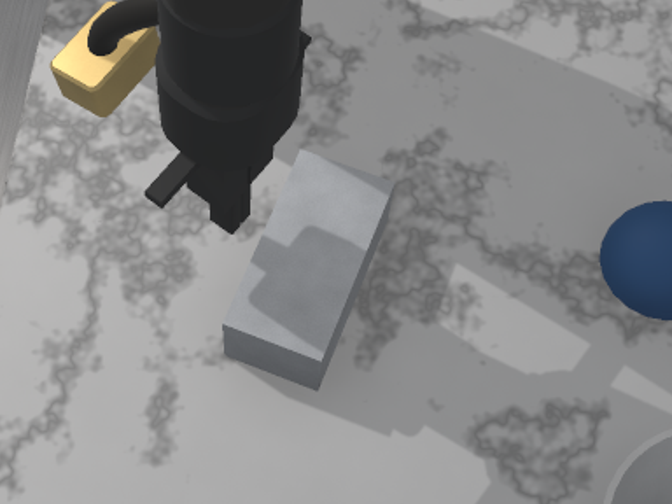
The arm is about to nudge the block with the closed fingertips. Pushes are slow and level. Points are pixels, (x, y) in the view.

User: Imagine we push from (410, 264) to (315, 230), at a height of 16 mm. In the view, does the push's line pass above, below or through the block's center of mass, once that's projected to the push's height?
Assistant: Above it

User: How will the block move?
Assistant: It slides, and turns counterclockwise by about 35° (seen from above).
